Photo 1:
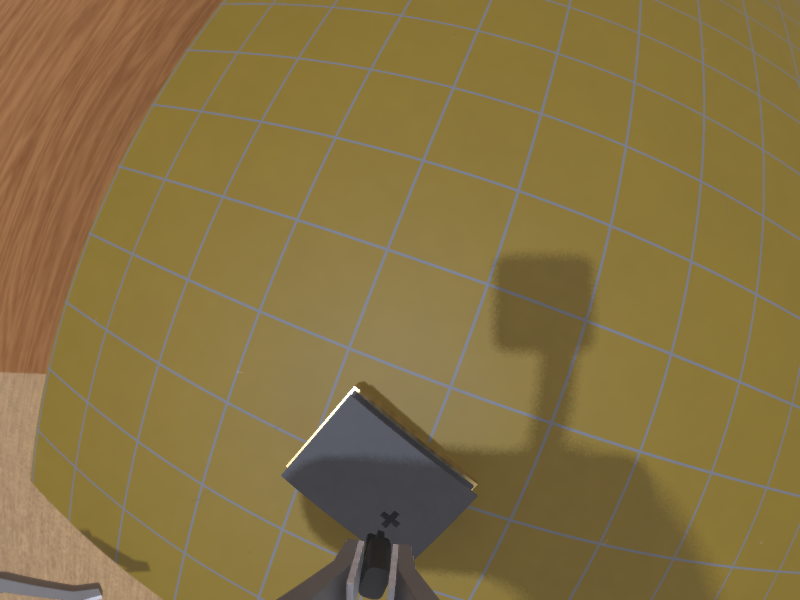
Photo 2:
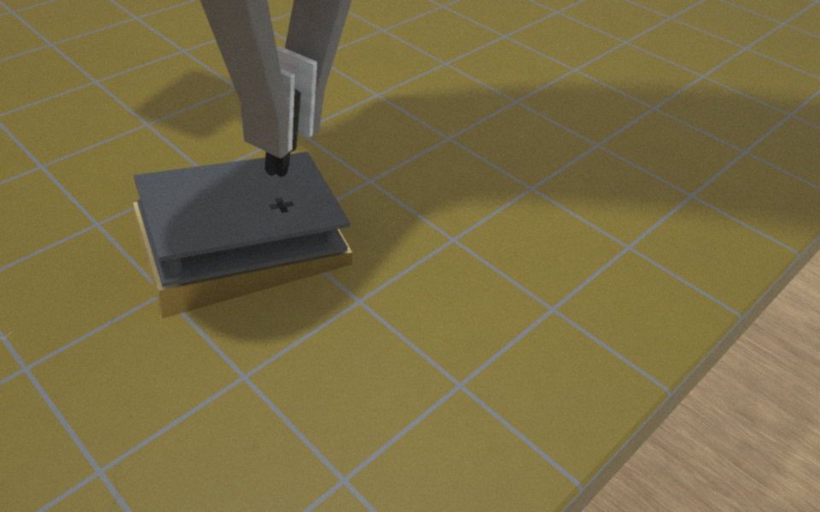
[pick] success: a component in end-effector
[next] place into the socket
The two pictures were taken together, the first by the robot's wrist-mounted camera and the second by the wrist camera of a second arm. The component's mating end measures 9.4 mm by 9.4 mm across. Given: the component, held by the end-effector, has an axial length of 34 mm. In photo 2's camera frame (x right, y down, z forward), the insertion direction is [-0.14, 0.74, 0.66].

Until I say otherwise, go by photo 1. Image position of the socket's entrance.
x=390, y=519
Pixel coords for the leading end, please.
x=377, y=537
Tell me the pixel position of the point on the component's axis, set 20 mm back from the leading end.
x=376, y=562
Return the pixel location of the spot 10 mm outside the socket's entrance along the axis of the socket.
x=388, y=529
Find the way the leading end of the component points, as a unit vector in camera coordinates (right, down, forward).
[-0.02, 0.07, 1.00]
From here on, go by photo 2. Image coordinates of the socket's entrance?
x=281, y=205
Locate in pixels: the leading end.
x=276, y=172
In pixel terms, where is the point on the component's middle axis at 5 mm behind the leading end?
x=277, y=160
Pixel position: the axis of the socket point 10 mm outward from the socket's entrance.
x=282, y=184
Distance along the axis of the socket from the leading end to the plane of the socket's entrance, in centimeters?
1.84 cm
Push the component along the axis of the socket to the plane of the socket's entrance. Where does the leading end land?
x=275, y=210
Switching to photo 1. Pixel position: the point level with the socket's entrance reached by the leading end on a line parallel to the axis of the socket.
x=381, y=519
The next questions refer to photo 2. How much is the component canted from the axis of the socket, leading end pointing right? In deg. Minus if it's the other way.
-2.2
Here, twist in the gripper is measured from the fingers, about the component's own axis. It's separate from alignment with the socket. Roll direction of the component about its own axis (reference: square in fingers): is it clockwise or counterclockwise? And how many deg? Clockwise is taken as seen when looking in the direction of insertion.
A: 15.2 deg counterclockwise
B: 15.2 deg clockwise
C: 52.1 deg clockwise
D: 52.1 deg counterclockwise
B
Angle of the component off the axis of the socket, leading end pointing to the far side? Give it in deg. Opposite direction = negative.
-2.0
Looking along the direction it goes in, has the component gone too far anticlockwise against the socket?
Yes
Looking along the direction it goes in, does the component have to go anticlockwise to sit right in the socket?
No
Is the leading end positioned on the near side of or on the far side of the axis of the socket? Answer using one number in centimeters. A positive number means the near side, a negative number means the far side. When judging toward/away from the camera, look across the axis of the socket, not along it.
0.34
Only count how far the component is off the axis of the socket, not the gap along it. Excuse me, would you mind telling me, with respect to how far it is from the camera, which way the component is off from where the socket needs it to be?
Too near the camera
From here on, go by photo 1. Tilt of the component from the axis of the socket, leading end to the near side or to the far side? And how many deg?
0.3 deg to the near side
